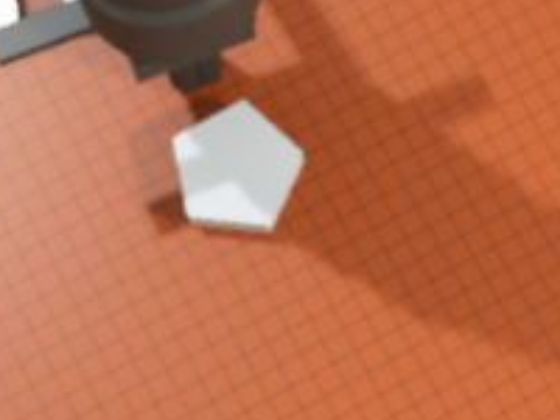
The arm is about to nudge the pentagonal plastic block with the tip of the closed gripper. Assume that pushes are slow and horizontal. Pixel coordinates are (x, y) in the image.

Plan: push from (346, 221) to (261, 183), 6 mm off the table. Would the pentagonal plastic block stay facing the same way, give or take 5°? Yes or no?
Yes
